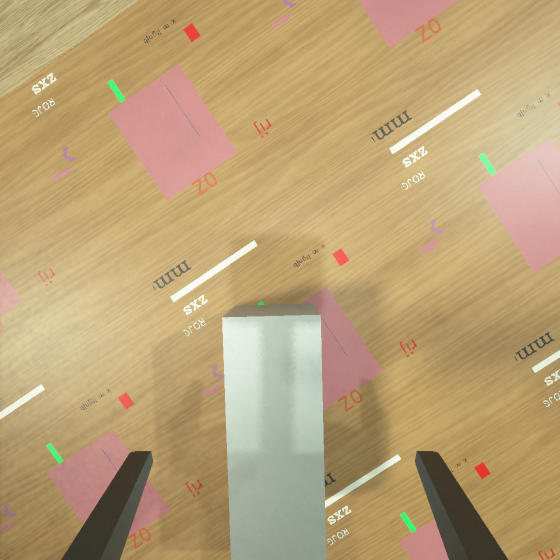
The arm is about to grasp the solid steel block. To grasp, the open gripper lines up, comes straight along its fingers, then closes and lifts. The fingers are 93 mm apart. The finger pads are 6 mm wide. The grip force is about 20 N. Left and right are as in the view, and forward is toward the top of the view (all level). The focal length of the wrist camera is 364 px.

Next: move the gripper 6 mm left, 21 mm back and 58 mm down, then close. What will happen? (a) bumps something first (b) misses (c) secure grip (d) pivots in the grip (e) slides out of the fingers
b

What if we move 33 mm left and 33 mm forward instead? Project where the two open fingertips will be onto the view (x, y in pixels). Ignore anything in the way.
(57, 363) and (323, 363)

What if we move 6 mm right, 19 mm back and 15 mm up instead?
(156, 539) and (451, 540)

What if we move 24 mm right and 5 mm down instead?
(221, 449) and (476, 449)

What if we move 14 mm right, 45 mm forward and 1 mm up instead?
(190, 331) and (461, 330)

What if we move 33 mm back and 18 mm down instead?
(169, 512) and (398, 512)

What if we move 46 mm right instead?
(281, 456) and (546, 456)
